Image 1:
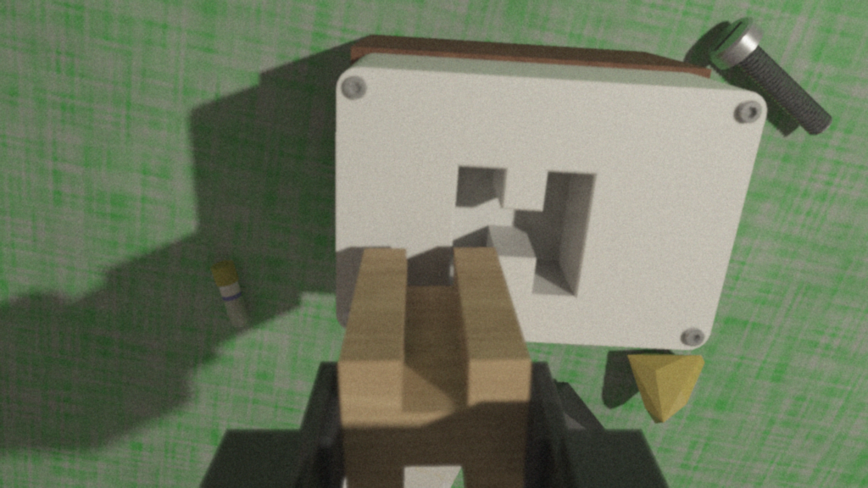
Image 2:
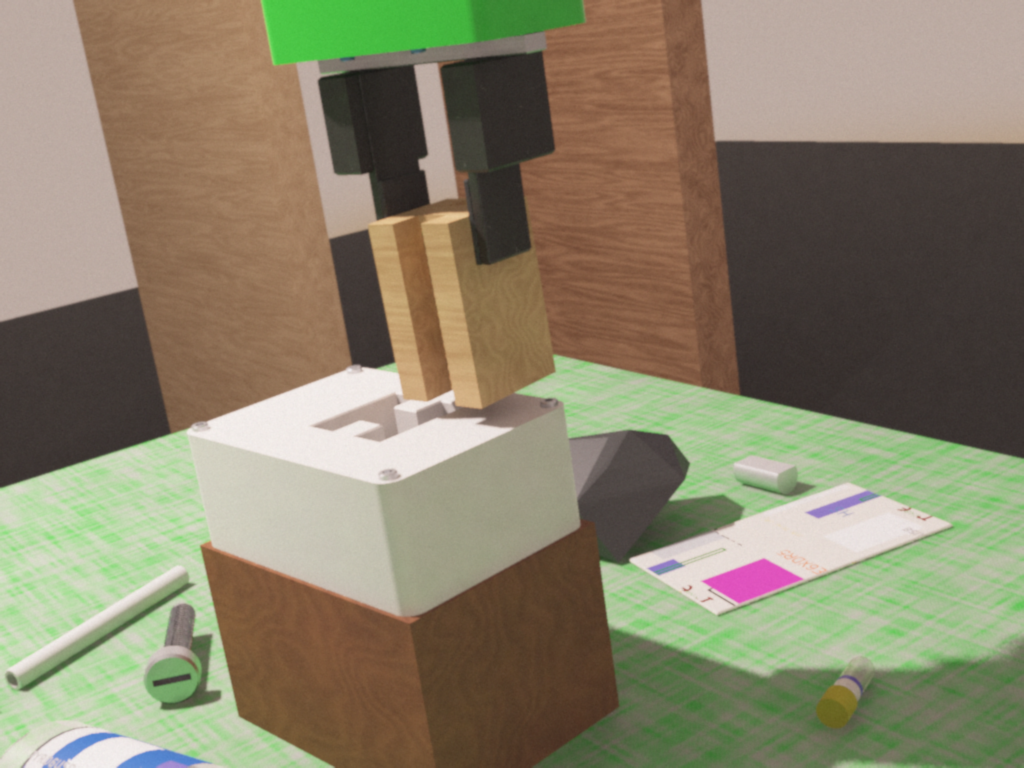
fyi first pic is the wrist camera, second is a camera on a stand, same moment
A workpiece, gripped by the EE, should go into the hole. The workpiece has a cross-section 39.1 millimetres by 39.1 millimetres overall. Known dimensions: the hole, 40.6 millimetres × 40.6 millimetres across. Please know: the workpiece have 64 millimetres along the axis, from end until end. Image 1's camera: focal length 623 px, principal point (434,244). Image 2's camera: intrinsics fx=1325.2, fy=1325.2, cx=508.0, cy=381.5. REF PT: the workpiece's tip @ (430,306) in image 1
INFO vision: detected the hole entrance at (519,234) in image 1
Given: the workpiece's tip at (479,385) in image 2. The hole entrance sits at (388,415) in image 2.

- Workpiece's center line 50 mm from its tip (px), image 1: (433,402)
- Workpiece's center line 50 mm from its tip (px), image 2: (454,249)

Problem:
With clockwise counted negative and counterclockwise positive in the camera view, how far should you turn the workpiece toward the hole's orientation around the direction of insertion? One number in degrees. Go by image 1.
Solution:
-3°
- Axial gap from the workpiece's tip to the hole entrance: 7 mm
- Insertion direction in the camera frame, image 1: [0.00, -0.37, 0.93]
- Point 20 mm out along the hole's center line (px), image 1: (528,260)
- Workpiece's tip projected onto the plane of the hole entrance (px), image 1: (430,296)
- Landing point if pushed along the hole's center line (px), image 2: (482,404)
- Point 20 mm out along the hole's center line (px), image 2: (378,362)
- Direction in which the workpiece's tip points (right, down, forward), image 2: [0.17, 0.94, 0.28]

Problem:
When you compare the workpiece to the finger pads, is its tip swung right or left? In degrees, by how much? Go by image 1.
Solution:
Left, 1°
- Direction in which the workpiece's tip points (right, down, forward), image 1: [-0.02, -0.35, 0.94]

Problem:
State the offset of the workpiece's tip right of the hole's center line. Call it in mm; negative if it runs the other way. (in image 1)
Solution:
-30

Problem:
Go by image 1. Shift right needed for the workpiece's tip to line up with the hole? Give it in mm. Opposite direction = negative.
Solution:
+30

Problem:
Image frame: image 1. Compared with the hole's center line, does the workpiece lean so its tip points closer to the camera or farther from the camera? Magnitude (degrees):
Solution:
Farther, 1°

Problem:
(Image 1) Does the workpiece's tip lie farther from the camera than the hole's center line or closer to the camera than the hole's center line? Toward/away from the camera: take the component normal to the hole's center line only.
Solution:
Farther
